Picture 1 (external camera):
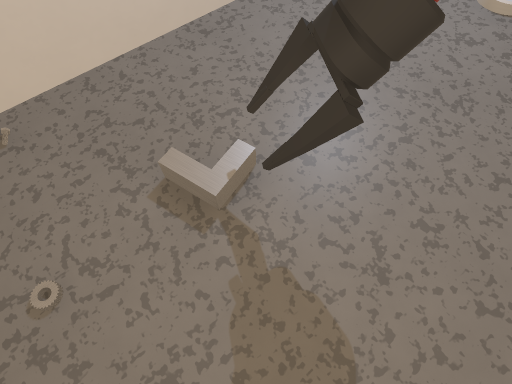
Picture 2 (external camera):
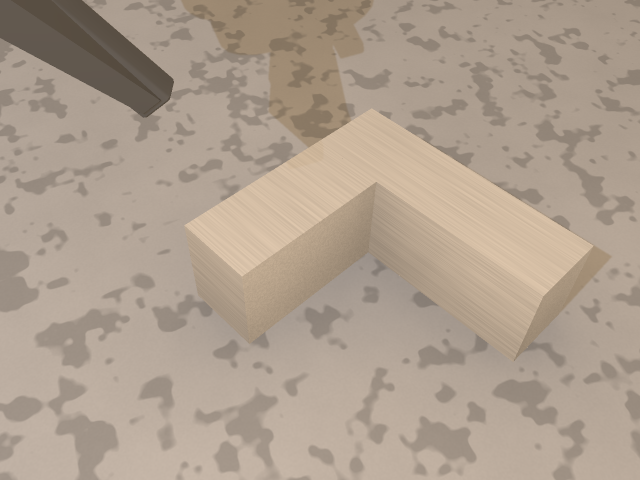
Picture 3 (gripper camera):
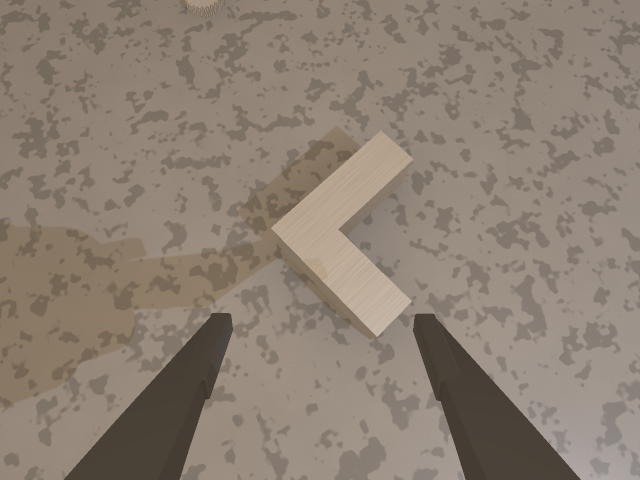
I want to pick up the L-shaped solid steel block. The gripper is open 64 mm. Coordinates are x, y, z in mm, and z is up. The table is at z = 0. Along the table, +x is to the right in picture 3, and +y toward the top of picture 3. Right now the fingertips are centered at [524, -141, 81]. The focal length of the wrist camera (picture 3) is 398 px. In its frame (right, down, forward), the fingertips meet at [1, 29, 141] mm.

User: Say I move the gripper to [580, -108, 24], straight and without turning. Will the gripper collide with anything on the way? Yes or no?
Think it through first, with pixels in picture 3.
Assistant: Path of the gripper's tip: [322, 322] to [433, 266]
Height above the table: 81 mm to 24 mm
After 72 mm, a finger hits the L-shaped solid steel block at [351, 279].
Answer: Yes

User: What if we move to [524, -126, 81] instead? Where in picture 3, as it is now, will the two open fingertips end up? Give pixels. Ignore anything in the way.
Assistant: [235, 281] and [412, 282]

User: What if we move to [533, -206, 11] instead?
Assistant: [275, 472] and [410, 473]
